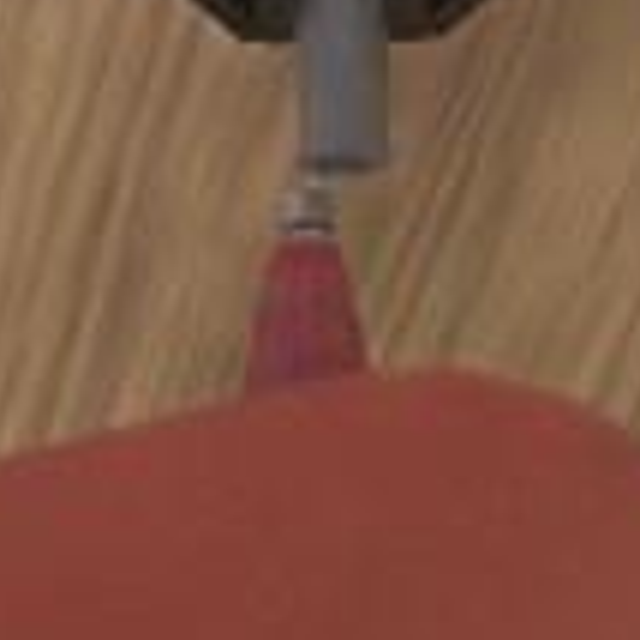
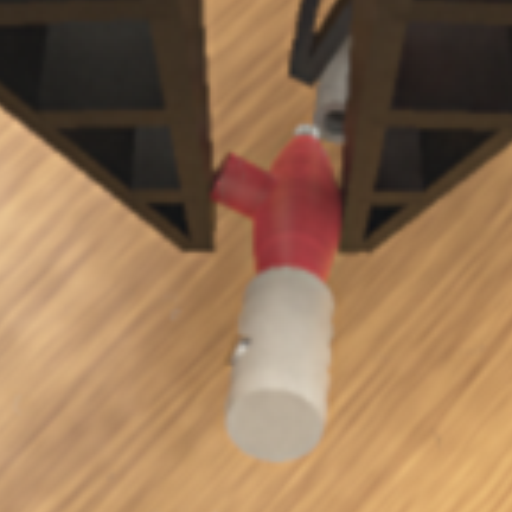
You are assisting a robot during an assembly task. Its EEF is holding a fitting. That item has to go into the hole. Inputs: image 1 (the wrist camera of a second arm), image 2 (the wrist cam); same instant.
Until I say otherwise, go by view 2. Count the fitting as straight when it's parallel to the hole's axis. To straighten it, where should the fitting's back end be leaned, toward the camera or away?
It should be leaned away from the camera.
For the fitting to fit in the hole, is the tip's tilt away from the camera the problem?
Yes
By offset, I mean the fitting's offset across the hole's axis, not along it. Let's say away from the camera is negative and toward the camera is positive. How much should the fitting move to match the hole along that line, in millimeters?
+2.3 mm
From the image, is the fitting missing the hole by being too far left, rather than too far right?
Yes
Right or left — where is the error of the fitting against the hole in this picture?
Left
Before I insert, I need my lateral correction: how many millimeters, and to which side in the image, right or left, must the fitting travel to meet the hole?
4.4 mm, right
